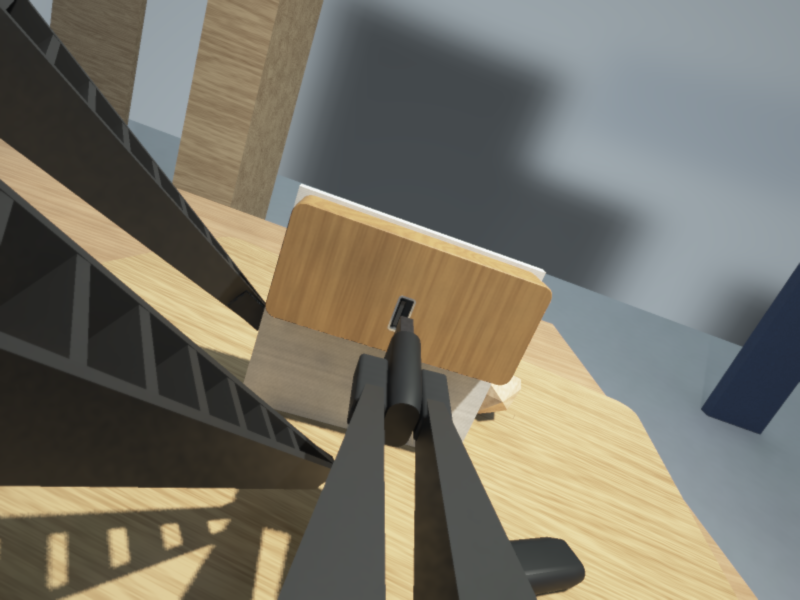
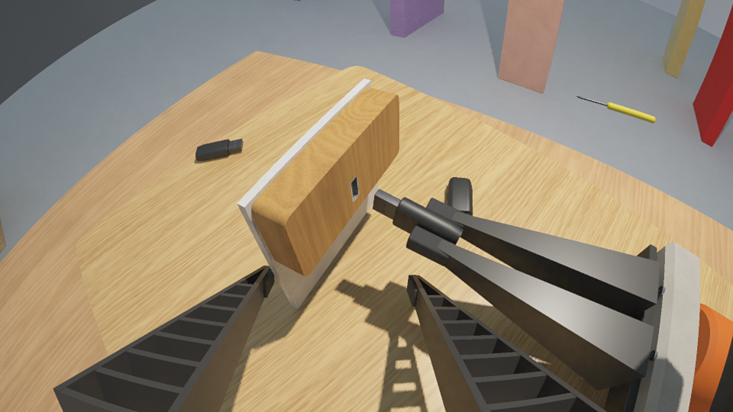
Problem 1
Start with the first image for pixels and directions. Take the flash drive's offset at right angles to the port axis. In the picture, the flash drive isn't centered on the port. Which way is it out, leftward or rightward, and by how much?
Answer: Leftward, 0.7 mm
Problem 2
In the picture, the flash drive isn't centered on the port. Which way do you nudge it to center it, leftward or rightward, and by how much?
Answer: Rightward, 0.7 mm
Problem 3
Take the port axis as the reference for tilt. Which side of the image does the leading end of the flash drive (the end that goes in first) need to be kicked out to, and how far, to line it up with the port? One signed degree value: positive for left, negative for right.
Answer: 5°
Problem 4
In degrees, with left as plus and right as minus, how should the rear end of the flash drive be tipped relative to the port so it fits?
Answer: -5°
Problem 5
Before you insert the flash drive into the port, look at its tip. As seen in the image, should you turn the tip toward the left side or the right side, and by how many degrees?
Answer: The left side, 5 degrees
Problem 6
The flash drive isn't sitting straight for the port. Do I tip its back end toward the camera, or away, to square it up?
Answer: Toward
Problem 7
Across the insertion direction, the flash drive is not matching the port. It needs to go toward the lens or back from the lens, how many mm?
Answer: Toward the lens, 1.4 mm.
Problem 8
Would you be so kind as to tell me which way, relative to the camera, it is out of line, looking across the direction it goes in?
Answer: Away from the camera
